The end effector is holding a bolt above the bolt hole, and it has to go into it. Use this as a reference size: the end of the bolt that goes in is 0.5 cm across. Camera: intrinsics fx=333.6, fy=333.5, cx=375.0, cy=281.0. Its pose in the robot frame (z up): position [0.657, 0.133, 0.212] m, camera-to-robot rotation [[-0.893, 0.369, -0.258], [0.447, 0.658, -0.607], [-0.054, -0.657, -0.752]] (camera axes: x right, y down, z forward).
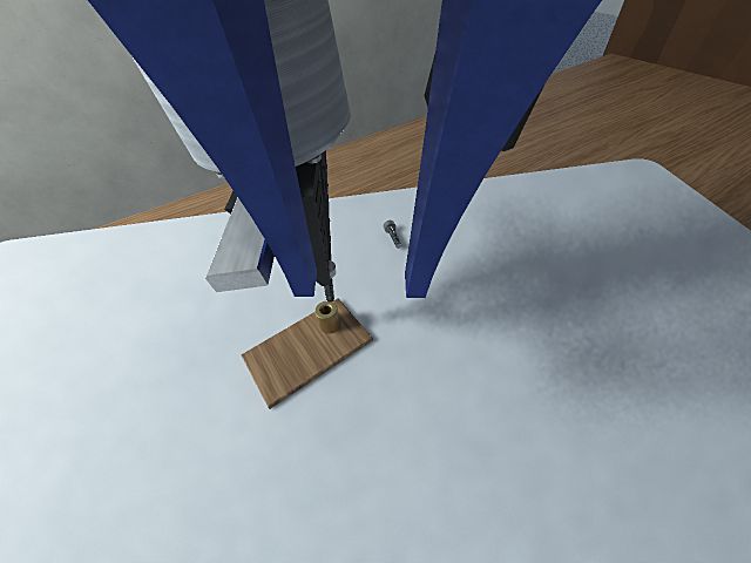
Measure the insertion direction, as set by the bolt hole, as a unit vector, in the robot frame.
[0.00, 0.00, -1.00]

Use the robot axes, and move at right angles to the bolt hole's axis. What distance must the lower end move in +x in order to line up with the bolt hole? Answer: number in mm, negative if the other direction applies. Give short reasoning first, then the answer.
Move right ≈ -3.7 mm, along [-0.99, 0.17, 0.00]
Move away from the camera ≈ 0.8 mm, along [-0.17, -0.99, 0.00]
x: -3.7 × -0.99 + 0.8 × -0.17 = 3.5 mm
Answer: 3.5

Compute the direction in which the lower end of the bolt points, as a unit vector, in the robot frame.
[0.07, -0.02, -1.00]

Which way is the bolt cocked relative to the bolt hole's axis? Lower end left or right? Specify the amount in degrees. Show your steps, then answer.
Lower end at (330, 299)
10 mm back along its center line: (328, 287)
If it were straight, that would be at (327, 287)
The difference has a component of 1.4 px right
At about 1.88 px/mm, that's 1.4 / 1.88 = 0.7 mm
Its back end leans asin(0.7 / 10) = 4° that way, so its lower end points left
Answer: 4 deg left
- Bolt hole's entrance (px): (326, 309)
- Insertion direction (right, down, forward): [0.05, 0.66, 0.75]
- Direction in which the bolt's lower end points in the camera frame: [-0.02, 0.67, 0.74]
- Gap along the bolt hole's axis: 9.0 mm
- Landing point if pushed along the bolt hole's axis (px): (332, 308)
